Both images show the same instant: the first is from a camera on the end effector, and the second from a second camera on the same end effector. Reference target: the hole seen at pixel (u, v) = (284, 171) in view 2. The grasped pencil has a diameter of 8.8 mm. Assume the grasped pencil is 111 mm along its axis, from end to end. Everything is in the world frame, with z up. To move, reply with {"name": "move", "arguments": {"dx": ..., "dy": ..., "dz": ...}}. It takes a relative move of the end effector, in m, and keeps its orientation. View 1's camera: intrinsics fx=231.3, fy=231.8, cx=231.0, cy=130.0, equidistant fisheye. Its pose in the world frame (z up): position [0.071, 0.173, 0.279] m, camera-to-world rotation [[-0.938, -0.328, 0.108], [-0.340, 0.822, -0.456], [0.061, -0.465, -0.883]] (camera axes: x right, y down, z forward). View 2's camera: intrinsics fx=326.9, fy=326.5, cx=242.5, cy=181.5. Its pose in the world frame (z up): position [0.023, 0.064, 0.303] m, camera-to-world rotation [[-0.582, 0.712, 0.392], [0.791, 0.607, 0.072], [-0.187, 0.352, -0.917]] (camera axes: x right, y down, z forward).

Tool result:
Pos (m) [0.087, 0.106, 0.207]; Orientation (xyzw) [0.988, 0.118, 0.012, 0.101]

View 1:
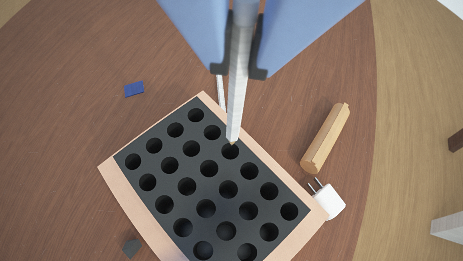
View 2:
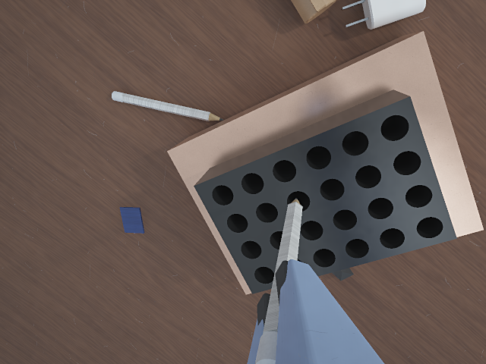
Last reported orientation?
[0.988, 0.118, 0.012, 0.101]

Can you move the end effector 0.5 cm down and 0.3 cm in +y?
{"name": "move", "arguments": {"dx": 0.000, "dy": 0.003, "dz": -0.005}}
